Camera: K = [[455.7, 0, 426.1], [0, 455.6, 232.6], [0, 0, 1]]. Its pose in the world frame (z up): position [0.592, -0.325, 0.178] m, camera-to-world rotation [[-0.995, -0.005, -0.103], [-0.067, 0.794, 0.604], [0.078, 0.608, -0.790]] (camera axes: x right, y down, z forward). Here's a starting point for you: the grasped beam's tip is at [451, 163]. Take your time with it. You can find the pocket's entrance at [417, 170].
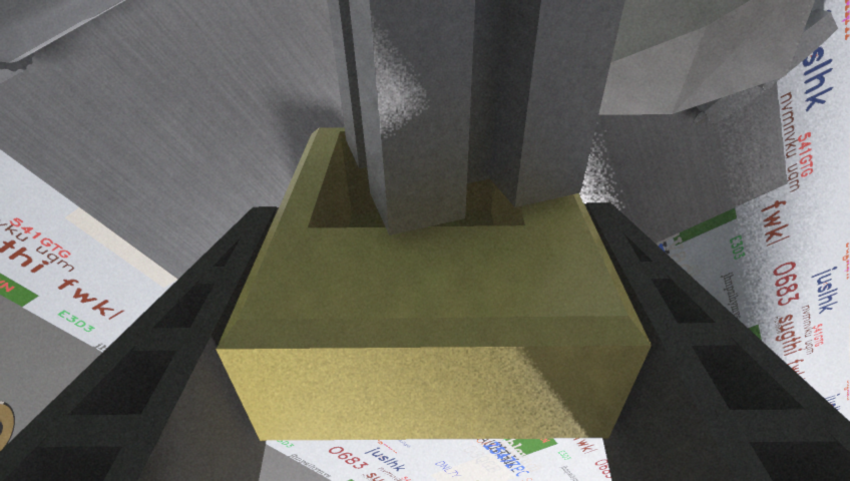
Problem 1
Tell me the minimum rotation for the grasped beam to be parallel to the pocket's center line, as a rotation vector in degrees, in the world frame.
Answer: [0, 0, 0]

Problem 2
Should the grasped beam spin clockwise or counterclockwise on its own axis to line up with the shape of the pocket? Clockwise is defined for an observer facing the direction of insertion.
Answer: Clockwise

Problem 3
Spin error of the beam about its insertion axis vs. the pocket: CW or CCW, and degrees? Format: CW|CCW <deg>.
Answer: CCW 19

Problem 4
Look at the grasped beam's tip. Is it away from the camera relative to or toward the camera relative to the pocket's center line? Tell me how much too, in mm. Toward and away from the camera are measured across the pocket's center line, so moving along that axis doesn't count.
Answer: Toward, 0.1 mm

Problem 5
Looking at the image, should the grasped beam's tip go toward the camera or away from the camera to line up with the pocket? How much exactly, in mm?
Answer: Away, 0.1 mm

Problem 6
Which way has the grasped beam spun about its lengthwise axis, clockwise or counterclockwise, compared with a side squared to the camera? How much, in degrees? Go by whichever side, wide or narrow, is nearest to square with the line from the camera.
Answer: Counterclockwise, 22°

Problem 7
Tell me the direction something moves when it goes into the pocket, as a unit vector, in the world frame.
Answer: [-0.08, 1.00, -0.01]

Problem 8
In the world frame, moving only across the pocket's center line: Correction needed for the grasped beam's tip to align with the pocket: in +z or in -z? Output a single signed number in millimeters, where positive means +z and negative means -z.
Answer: -0.7

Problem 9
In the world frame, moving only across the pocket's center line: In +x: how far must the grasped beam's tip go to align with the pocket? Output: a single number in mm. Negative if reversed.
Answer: 5.7

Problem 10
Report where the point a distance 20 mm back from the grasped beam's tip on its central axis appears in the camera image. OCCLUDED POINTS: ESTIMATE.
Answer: [454, 38]

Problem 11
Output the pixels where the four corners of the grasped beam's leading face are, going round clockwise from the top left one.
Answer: [346, 139], [494, 115], [580, 192], [389, 235]

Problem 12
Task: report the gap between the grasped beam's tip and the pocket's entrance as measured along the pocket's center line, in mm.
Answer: 1.4 mm

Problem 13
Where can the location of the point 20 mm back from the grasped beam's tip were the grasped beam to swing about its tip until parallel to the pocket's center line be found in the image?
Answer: [454, 38]

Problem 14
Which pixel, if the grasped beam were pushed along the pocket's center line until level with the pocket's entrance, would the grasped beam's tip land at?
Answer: [451, 171]
